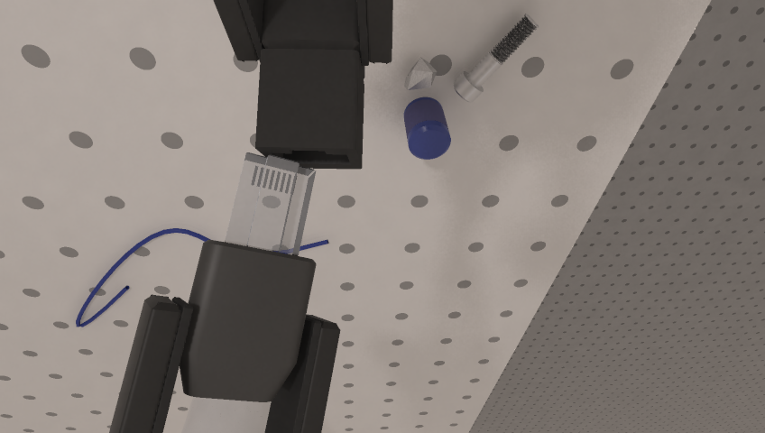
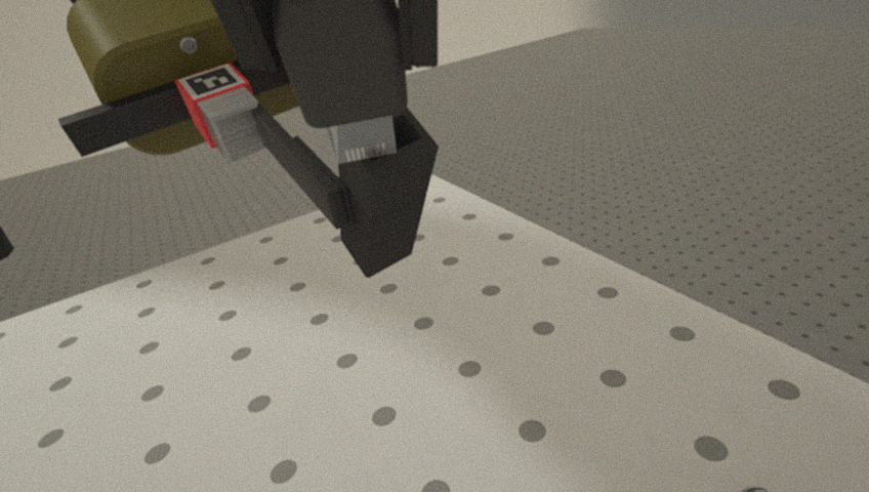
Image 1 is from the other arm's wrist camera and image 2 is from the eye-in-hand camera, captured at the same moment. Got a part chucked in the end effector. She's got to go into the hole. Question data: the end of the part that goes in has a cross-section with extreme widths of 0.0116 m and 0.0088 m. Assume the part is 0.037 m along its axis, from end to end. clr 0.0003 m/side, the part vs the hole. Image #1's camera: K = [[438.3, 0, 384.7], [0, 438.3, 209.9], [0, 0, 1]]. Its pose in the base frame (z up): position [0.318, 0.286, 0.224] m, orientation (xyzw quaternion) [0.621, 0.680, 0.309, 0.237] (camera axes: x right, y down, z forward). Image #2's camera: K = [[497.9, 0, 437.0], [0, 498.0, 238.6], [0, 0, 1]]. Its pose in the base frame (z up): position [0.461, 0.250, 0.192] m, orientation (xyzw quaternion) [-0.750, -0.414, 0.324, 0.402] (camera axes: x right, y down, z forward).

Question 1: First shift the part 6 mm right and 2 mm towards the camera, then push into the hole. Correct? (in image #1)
No. Tilt the part's rear end 9° right, pivoting on its leading end. Roll it 22° counterclockwise, as seen from its rear end. Then make that move, and guide it straight in.
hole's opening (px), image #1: [313, 159]
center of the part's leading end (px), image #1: [279, 164]
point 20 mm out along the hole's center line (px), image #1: [308, 276]
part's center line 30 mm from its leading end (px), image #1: [239, 342]
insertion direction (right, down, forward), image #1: [0.02, -0.99, 0.12]
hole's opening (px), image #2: [388, 136]
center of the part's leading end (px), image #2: [364, 145]
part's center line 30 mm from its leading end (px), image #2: [336, 18]
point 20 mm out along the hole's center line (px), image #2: [396, 60]
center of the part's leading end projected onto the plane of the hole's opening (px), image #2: [364, 148]
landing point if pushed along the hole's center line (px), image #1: [280, 159]
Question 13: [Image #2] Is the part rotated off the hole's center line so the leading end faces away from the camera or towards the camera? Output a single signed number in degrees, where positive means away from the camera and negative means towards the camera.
2
